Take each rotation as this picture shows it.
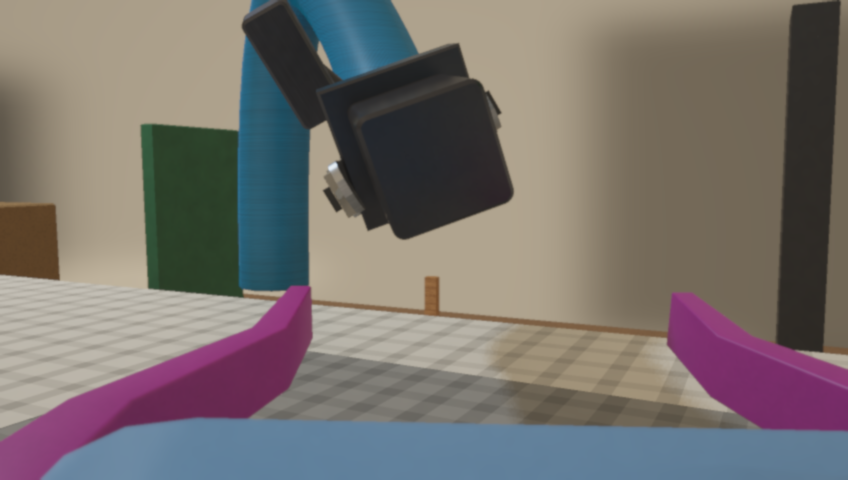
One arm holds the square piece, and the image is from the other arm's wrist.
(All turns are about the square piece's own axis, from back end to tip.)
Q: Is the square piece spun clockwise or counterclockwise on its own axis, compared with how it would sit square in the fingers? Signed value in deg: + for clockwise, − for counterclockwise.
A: +12
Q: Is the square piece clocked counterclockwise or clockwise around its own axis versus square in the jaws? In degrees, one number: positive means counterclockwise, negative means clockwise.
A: -12
